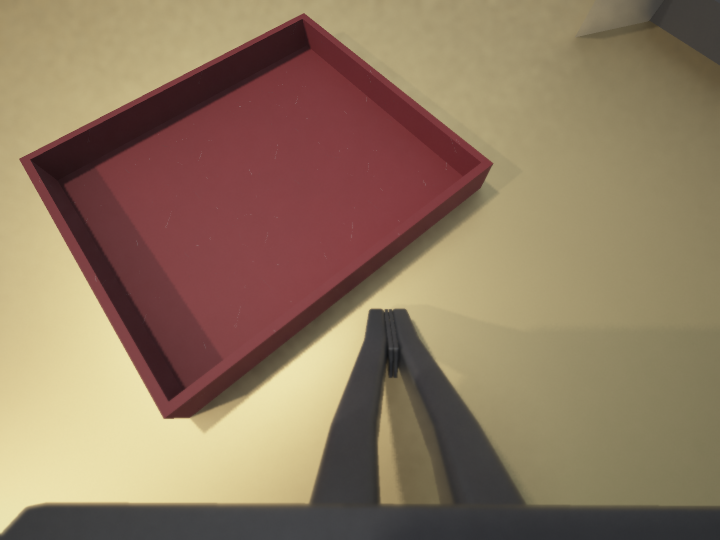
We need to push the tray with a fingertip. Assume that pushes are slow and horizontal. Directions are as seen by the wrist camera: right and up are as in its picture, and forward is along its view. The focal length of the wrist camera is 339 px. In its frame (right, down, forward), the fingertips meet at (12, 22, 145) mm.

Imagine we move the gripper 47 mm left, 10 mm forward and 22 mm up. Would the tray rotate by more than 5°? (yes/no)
yes

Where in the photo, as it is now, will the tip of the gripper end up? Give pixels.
(283, 270)

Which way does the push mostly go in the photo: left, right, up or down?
left

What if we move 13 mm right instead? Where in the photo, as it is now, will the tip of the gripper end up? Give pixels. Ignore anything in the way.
(417, 321)
